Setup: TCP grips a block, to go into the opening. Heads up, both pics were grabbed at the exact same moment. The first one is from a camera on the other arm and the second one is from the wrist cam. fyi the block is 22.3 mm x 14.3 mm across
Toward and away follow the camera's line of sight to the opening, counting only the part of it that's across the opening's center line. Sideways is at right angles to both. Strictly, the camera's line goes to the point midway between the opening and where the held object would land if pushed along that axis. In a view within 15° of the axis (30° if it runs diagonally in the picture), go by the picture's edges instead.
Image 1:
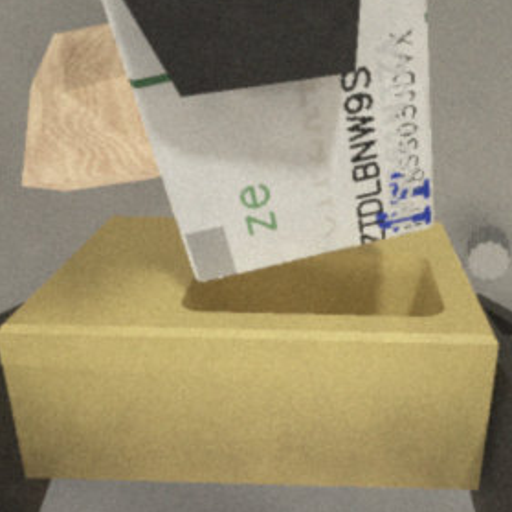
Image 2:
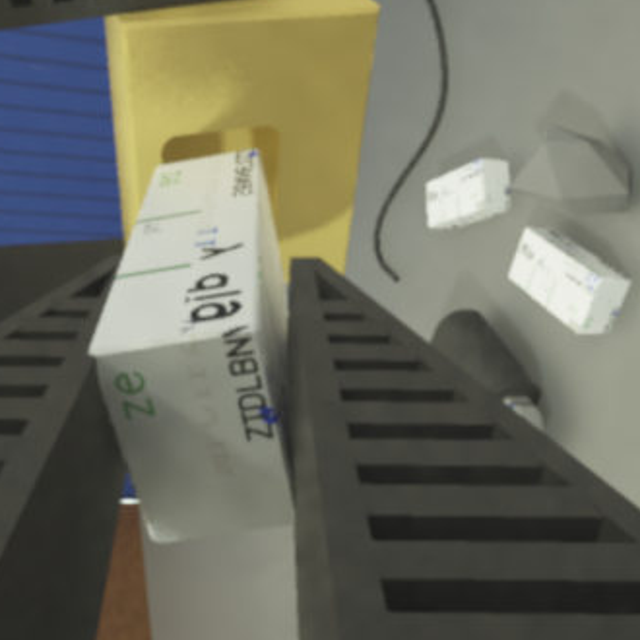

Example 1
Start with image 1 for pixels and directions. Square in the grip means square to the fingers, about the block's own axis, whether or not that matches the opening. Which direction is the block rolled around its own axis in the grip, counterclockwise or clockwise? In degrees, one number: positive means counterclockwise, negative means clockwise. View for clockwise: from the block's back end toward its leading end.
11
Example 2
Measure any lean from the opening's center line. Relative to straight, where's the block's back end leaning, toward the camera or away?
It's leaning toward the camera.
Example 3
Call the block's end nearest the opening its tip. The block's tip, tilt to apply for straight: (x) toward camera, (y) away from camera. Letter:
x
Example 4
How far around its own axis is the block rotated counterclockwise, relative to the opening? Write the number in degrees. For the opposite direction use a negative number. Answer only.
11
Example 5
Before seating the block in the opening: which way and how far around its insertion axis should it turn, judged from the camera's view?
clockwise 11°
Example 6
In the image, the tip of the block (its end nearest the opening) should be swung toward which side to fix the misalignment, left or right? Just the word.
left
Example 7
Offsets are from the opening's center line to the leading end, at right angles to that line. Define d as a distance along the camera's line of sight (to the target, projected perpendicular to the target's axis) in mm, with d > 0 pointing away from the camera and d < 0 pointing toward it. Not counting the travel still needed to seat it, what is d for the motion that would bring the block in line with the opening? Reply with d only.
1.8
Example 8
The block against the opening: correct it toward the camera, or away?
away
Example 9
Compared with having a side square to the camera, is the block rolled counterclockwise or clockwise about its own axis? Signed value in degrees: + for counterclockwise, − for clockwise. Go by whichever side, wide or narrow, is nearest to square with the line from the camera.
4
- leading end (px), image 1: [303, 215]
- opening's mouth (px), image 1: [314, 279]
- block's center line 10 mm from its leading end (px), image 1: [286, 121]
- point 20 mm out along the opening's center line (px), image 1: [317, 77]
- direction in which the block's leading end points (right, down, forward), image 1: [0.15, 0.72, 0.68]
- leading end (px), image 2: [223, 231]
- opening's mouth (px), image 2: [222, 209]
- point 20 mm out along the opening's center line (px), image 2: [263, 288]
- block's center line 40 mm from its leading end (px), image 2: [204, 412]
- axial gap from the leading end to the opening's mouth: 0.0075 m
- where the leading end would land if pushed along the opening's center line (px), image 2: [209, 204]
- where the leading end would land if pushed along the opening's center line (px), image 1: [303, 286]
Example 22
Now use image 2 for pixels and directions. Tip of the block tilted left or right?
Right
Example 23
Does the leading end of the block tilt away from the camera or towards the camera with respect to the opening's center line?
away
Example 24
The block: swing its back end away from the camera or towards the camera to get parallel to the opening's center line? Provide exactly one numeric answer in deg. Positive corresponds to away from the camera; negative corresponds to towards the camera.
15
